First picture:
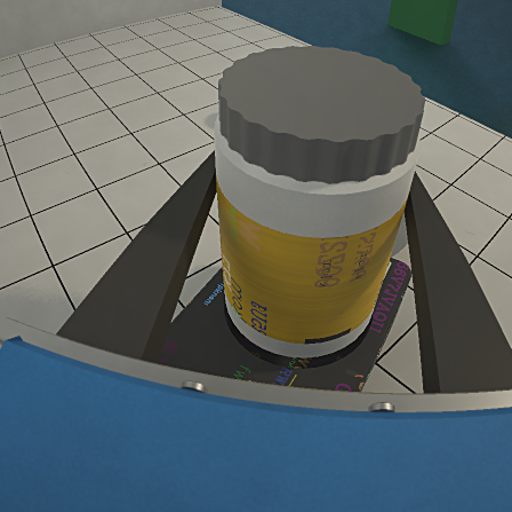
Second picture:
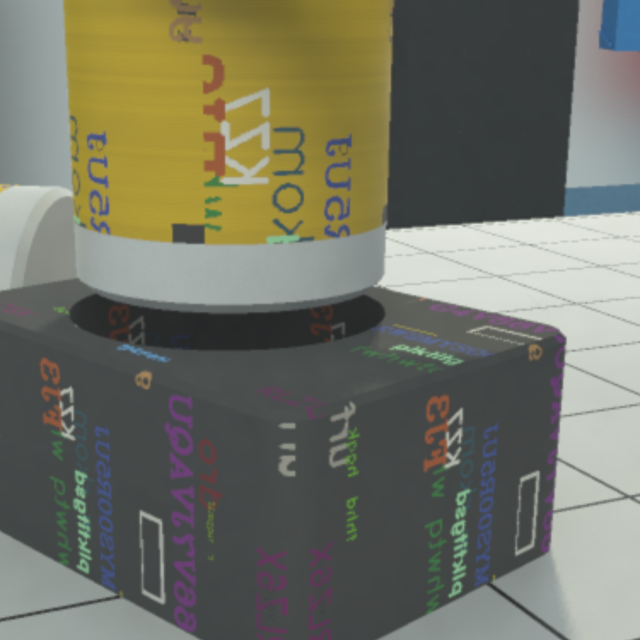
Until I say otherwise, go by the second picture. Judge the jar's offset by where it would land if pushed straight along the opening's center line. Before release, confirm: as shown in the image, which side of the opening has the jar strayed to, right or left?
Right
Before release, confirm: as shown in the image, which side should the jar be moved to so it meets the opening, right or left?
Left
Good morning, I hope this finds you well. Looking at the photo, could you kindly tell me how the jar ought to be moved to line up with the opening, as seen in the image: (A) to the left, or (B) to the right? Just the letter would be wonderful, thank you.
A
